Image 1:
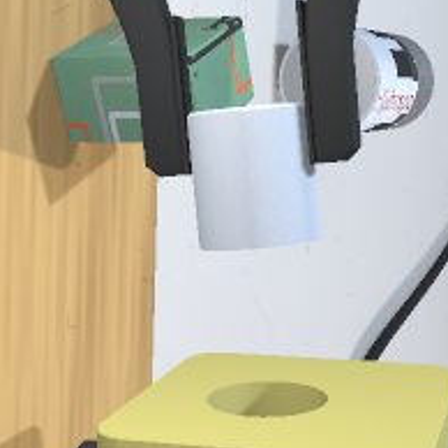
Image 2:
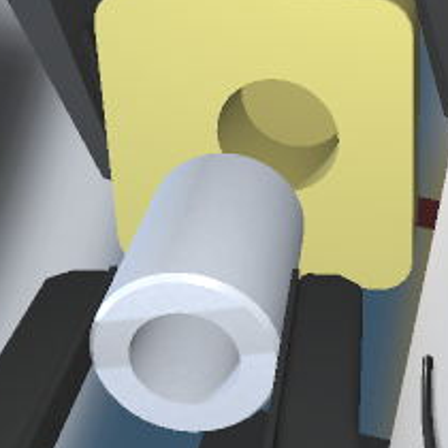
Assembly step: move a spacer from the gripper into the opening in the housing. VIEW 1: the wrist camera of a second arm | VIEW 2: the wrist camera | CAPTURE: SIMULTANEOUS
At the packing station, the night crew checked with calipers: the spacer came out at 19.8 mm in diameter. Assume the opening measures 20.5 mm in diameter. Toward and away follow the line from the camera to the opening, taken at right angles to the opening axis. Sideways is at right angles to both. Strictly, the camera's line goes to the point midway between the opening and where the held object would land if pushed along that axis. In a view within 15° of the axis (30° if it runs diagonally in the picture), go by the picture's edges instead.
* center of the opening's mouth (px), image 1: (267, 398)
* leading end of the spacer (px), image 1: (260, 242)
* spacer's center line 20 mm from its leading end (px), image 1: (249, 118)
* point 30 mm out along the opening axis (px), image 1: (265, 221)
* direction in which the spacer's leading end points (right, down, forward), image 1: [0.09, 0.99, 0.10]
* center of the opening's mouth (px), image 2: (277, 136)
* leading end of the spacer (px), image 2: (227, 221)
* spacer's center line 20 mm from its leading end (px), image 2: (188, 346)
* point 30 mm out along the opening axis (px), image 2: (221, 257)
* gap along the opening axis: 27 mm
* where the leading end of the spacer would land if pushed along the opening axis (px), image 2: (276, 119)
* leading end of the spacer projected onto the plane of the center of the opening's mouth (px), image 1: (262, 403)
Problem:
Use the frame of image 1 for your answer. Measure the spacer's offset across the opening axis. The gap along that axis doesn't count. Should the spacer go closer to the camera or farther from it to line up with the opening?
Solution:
Farther
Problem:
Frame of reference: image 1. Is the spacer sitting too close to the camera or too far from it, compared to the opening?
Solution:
Too close
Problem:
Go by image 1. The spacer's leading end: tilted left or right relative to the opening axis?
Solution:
right
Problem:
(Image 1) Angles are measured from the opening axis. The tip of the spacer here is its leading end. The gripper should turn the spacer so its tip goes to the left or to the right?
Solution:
So the tip goes to the left.
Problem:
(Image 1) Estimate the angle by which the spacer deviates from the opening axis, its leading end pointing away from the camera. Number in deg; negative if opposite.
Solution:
-3
